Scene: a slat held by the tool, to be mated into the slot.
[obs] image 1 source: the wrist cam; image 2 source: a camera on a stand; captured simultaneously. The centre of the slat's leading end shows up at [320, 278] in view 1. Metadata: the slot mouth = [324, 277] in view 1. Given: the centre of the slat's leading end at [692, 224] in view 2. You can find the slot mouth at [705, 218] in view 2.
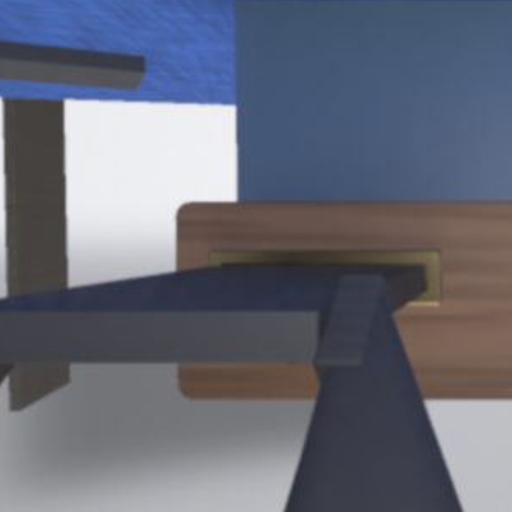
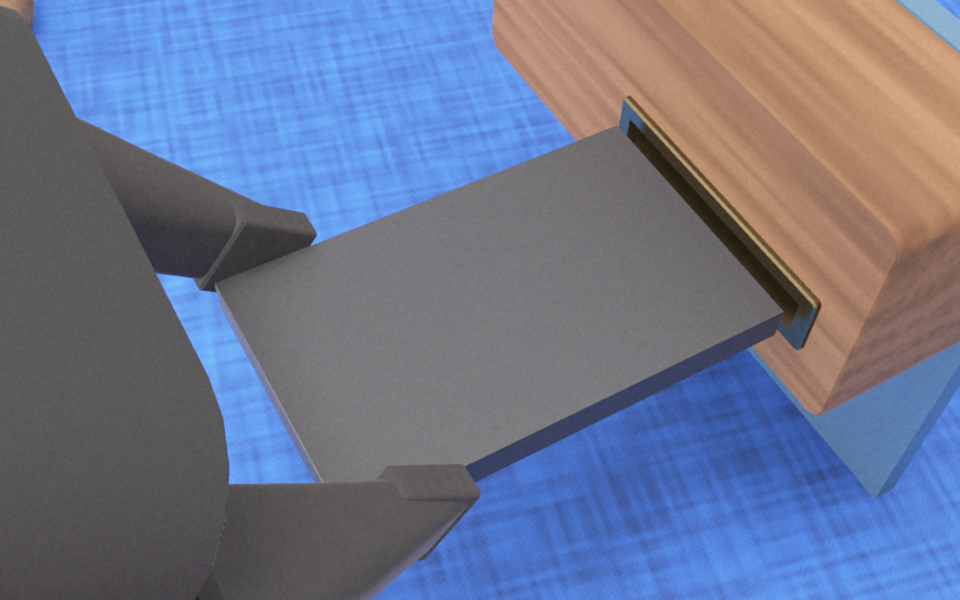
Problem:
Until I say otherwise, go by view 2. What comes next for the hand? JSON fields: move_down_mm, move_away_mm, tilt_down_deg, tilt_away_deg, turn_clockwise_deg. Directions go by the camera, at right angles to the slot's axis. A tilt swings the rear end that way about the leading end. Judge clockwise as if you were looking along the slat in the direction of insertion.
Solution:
{"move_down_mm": 0.0, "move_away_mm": 0.1, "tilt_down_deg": 0, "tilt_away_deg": 0, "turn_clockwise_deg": 0}
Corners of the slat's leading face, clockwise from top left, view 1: [215, 265], [424, 264], [424, 292], [216, 292]
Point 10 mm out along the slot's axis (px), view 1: [310, 281]
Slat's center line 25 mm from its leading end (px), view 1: [280, 290]
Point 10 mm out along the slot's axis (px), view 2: [658, 239]
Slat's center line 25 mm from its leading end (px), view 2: [571, 277]
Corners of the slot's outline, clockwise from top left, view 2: [629, 118], [799, 304], [789, 329], [625, 145]
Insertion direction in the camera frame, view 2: [0.87, -0.38, 0.33]
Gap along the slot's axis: 2.8 mm
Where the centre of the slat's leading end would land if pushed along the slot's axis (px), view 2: [705, 218]
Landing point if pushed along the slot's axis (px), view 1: [324, 277]
